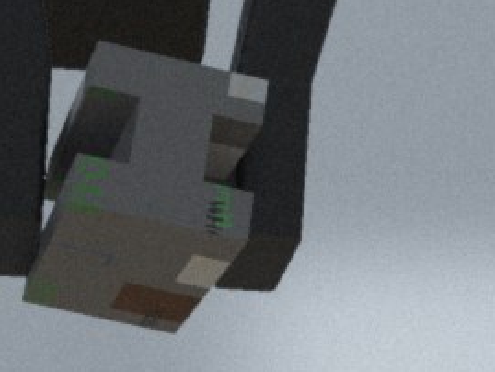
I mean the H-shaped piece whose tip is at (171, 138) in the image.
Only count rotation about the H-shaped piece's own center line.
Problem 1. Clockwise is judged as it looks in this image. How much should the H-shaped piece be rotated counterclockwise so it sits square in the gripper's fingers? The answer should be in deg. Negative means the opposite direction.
+7.0

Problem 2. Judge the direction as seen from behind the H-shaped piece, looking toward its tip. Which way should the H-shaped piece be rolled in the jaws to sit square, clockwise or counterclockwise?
Clockwise

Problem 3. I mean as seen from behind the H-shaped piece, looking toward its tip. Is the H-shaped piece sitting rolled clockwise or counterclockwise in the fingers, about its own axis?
Counterclockwise
